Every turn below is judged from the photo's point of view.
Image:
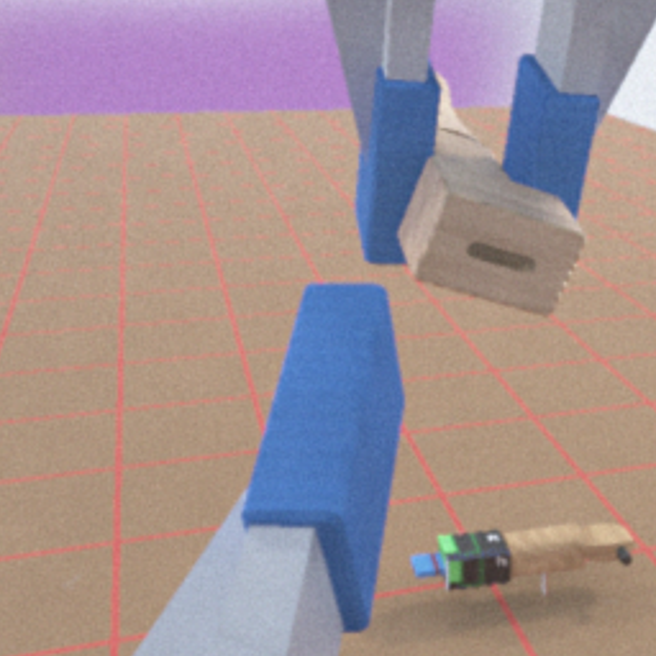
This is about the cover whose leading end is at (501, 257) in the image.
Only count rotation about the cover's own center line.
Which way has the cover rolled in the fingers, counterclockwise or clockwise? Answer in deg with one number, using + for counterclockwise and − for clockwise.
-16
